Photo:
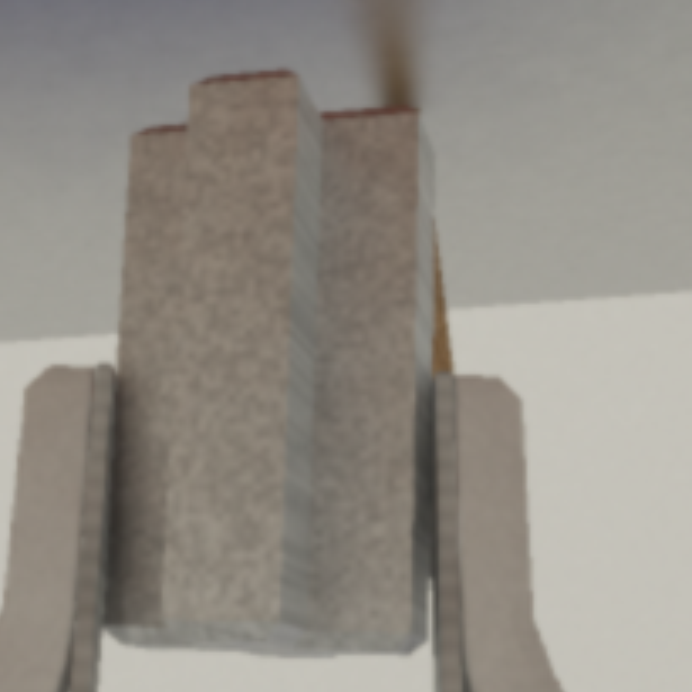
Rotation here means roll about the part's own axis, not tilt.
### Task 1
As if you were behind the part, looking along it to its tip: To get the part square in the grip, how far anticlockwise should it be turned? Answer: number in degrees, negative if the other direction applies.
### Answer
-15.3
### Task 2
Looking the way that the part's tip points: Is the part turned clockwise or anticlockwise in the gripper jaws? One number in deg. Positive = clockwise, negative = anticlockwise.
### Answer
-15.3
